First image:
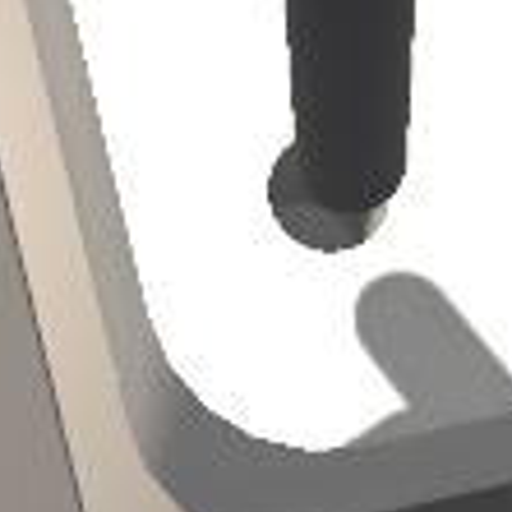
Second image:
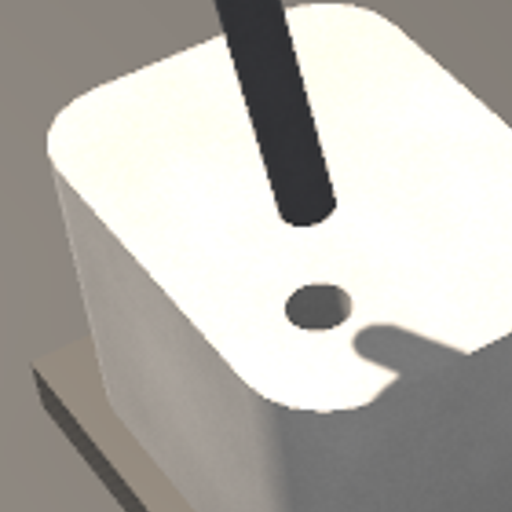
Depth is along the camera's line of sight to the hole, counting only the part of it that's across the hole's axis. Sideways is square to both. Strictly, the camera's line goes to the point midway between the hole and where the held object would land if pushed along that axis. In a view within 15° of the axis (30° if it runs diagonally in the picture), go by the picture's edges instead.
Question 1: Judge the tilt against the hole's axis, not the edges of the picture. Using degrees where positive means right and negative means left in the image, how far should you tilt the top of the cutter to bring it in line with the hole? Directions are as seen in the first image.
8°

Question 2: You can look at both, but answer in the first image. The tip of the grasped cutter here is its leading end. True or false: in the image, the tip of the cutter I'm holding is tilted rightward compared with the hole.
True

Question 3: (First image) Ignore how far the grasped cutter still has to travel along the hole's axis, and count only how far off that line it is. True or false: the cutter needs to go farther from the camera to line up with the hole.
True

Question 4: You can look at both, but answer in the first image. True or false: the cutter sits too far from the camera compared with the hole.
False

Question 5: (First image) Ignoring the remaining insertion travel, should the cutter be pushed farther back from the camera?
Yes.

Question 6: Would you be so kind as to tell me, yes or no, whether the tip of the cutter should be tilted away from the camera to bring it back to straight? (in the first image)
Yes

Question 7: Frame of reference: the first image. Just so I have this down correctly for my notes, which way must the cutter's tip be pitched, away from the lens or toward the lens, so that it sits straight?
Away
